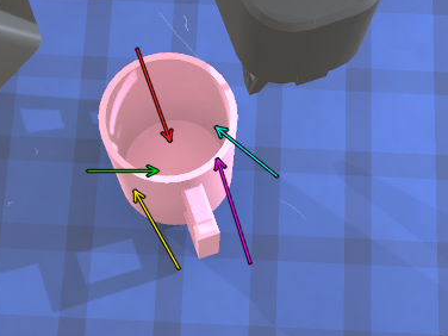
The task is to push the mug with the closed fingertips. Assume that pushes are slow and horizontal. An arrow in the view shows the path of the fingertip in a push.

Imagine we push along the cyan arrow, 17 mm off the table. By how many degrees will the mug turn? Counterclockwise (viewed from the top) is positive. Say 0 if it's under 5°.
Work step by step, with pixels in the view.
The push goes from (277, 176) to (216, 127).
In the view, it goes mostly left.
The center of mass is at (176, 159). Projected to the push's height, it's at (177, 169).
The push's line passes above the center of mass.
Pushing left, above the center of mass, turns it counterclockwise.
Answer: 21
